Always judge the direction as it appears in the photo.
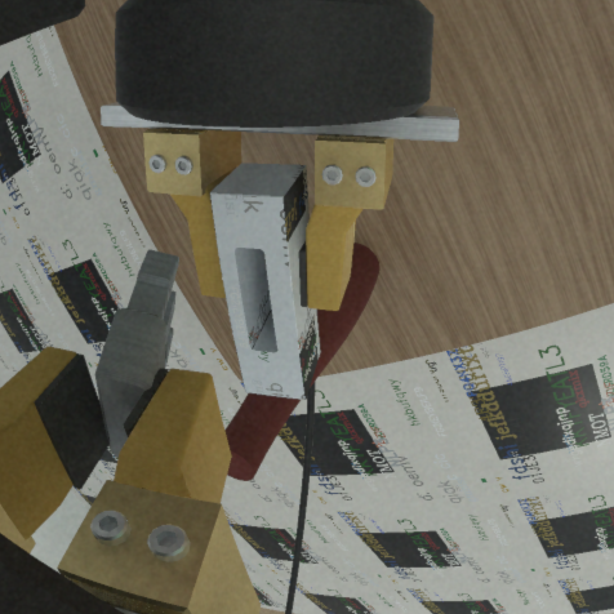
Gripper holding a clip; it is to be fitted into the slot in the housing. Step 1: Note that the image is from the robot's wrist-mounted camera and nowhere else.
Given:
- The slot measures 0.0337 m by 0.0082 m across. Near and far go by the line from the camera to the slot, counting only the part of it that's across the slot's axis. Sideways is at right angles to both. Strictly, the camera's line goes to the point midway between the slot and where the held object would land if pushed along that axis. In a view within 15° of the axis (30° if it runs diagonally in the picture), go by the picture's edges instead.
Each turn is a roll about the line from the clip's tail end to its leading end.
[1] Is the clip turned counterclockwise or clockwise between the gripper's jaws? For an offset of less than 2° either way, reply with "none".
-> clockwise
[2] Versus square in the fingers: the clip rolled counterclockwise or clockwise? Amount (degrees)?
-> 19° clockwise
